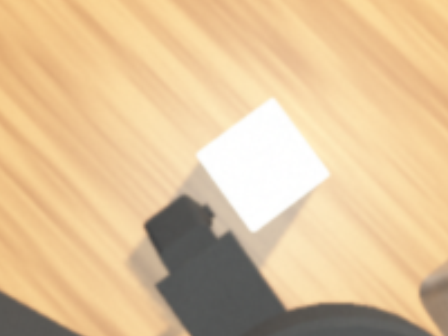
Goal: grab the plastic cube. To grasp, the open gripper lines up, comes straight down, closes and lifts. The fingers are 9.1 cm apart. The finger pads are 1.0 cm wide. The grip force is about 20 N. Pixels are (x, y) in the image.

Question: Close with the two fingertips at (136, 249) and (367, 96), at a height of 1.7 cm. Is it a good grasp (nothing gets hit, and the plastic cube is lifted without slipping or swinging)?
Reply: Yes
